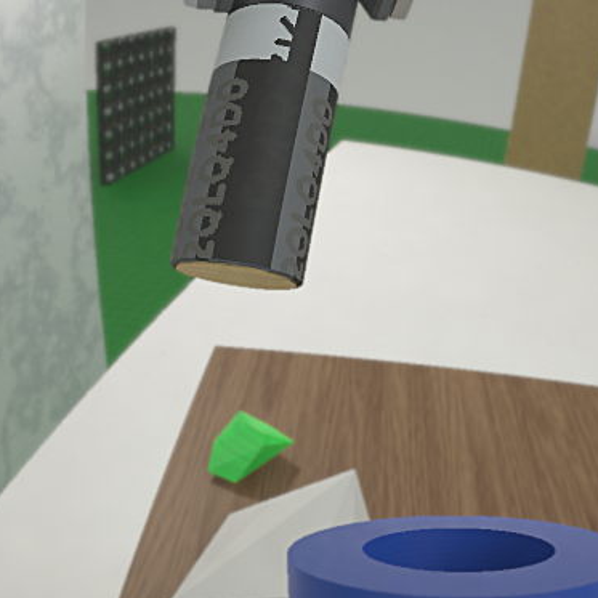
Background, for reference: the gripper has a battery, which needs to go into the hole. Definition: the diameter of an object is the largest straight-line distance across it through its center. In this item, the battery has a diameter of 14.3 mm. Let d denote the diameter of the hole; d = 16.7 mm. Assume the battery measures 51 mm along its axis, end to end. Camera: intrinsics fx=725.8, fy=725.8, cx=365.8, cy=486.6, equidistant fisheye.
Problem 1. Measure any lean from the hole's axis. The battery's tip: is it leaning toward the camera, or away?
toward

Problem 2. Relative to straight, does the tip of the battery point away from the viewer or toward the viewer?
toward

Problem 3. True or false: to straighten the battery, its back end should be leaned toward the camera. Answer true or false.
true

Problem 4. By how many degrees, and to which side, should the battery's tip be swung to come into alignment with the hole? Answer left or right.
10 degrees, right

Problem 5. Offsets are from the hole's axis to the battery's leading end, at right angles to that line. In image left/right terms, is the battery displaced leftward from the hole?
Yes

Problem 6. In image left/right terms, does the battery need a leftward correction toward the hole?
No

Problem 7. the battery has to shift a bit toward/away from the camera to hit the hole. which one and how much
toward, 16 mm

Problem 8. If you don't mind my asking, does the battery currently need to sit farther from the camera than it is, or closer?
closer
